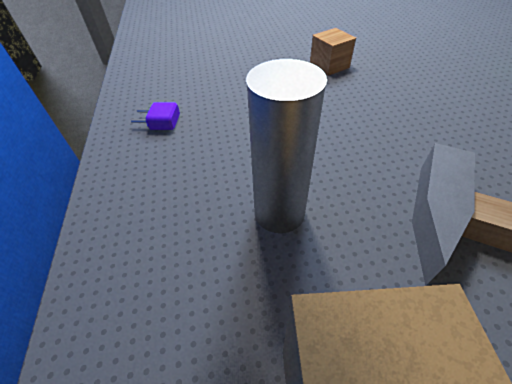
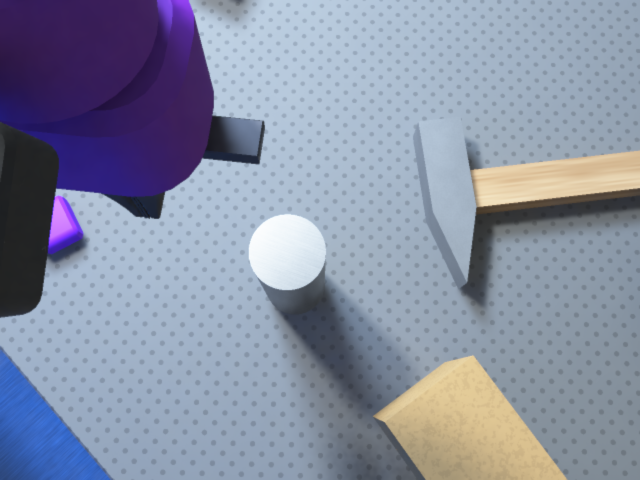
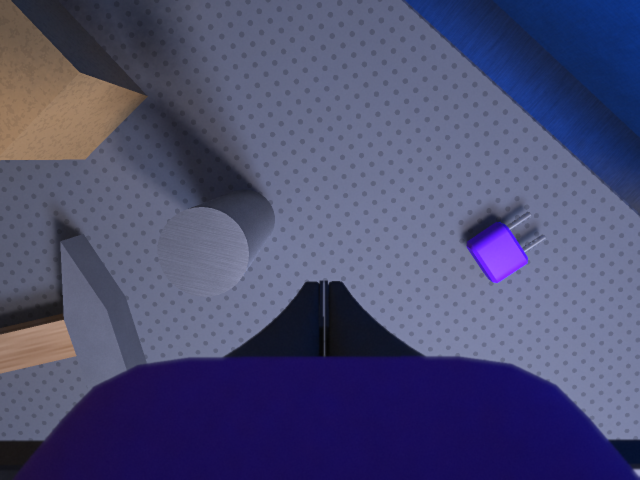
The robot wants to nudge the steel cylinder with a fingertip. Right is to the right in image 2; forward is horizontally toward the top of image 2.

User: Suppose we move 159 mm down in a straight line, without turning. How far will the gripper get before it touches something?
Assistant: About 142 mm
